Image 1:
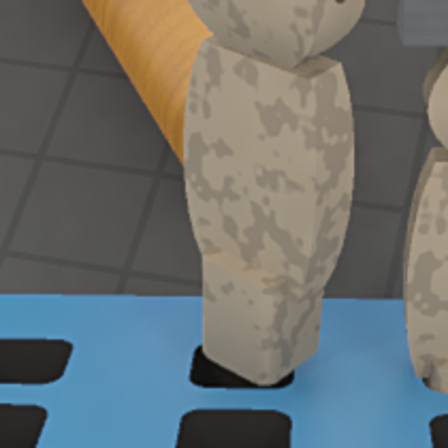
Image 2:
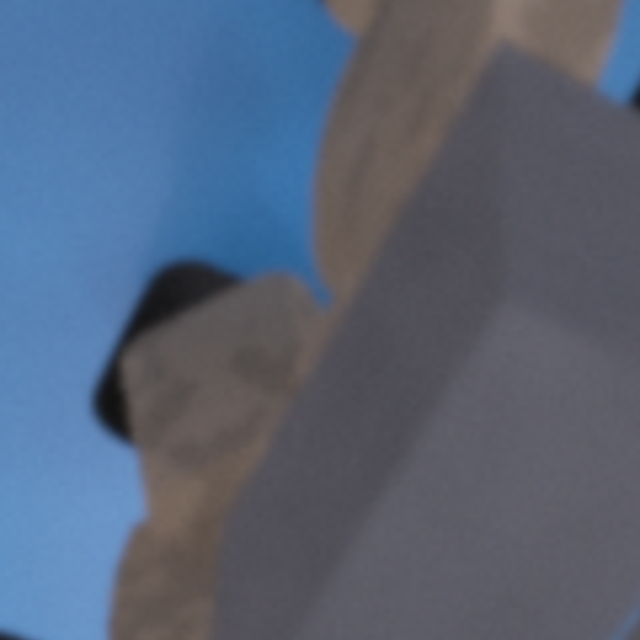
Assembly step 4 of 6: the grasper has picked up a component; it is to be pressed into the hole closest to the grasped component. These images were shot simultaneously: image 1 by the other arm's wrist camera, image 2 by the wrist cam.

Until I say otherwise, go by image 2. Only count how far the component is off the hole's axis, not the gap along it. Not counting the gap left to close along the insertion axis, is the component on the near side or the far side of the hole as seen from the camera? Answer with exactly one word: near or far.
near

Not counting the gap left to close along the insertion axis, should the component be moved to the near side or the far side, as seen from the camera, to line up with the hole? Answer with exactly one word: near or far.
far

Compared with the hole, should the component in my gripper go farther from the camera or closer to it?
It should go farther from the camera.

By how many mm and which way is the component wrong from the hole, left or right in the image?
1 mm right

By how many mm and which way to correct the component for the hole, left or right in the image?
1 mm left

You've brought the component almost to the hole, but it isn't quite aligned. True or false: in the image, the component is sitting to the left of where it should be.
False

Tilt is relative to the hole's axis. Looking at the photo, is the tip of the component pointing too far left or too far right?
It's pointing too far left.

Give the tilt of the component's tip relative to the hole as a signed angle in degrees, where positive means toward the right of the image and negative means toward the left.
-11°
